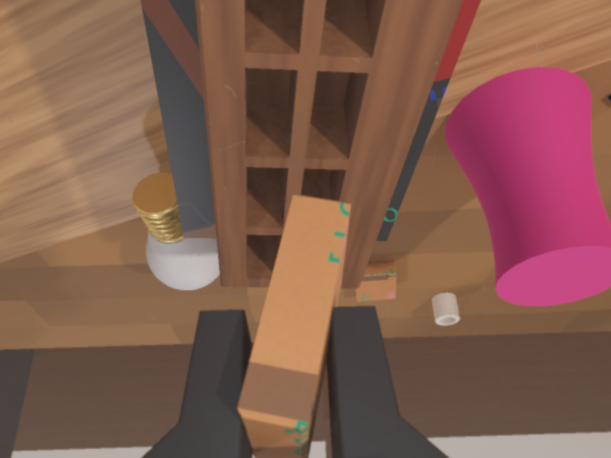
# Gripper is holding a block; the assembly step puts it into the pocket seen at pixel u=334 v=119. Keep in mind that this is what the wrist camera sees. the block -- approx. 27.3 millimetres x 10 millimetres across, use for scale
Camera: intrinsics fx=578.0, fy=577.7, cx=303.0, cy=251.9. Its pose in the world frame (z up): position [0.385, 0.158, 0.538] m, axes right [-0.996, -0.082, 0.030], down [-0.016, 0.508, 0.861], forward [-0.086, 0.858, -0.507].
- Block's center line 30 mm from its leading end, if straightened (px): (329, 394)
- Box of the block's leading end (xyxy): [299, 194, 346, 275]
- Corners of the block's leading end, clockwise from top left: (299, 194), (346, 202), (338, 275), (299, 269)
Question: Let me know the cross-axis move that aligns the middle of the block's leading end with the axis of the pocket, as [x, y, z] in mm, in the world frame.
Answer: [-5.4, 5.2, 0.0]
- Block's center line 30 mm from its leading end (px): (287, 389)
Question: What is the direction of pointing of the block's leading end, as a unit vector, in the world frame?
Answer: [-0.23, 0.00, -0.97]
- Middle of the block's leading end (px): (320, 239)
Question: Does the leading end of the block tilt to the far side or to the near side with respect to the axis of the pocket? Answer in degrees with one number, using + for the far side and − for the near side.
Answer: 2
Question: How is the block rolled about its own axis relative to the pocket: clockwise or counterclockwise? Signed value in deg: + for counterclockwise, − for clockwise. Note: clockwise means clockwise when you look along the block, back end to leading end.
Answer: 5
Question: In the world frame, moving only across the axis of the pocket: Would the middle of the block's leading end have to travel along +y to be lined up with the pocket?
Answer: Yes
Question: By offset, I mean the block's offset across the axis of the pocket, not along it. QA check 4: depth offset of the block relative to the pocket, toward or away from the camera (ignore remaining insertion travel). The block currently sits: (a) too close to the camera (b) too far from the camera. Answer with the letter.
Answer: a
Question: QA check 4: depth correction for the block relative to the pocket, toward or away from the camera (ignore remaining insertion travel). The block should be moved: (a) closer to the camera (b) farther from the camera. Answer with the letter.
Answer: b
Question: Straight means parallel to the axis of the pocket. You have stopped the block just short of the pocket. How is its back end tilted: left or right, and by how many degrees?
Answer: Left, 13°
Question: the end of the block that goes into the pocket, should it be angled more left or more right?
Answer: left
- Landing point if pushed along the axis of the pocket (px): (313, 102)
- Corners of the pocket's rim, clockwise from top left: (316, 70), (368, 73), (348, 159), (305, 158)
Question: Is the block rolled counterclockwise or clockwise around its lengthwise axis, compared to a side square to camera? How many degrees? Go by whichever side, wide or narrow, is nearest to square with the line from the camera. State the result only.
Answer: Counterclockwise, 5 degrees
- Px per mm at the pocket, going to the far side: 3.0
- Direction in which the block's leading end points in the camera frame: [0.20, -0.83, 0.52]
